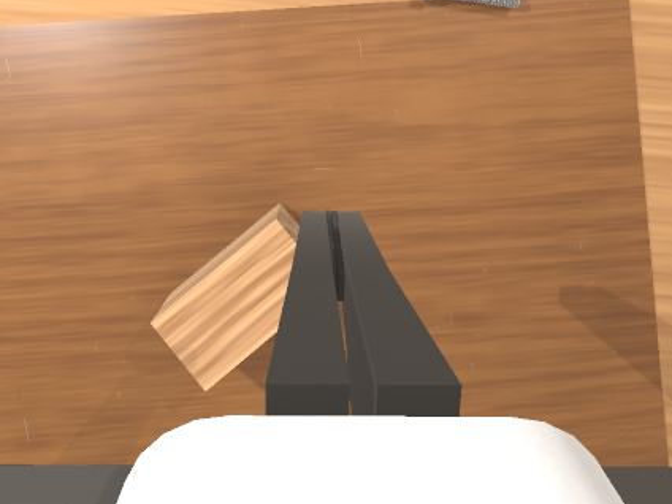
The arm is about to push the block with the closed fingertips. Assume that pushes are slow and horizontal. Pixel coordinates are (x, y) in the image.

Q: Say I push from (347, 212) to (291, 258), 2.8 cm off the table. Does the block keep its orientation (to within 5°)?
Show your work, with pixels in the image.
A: In the image, it goes mostly left.
The center of mass is at (245, 289). Projected to the push's height, it's at (242, 299).
The push's line passes through the center of mass.
Pushing left, through the center of mass, slides it with almost no turn.
Answer: Yes
